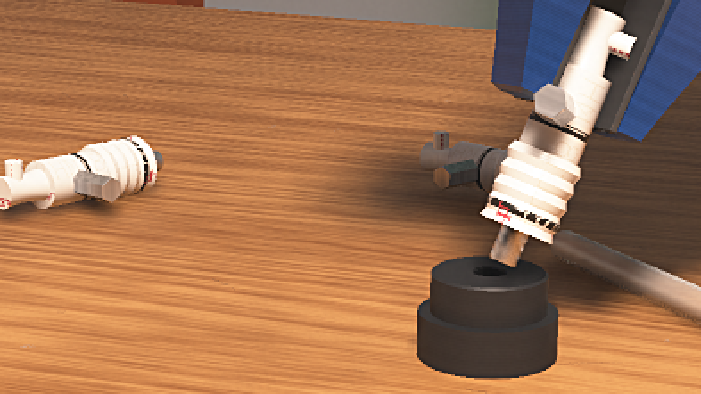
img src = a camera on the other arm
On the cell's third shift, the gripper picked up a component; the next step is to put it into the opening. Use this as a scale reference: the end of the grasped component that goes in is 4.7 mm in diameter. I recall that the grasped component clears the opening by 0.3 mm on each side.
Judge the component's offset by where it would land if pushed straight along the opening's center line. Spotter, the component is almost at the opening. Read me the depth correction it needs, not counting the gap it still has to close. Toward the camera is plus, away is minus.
-6.5 mm
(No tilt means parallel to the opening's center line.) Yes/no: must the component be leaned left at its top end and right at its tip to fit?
yes
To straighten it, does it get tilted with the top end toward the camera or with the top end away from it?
Top toward
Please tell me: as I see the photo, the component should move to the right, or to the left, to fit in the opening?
To the left
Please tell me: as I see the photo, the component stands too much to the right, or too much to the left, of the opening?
Too much to the right
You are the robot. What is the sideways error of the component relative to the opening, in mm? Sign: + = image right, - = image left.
+2.0 mm
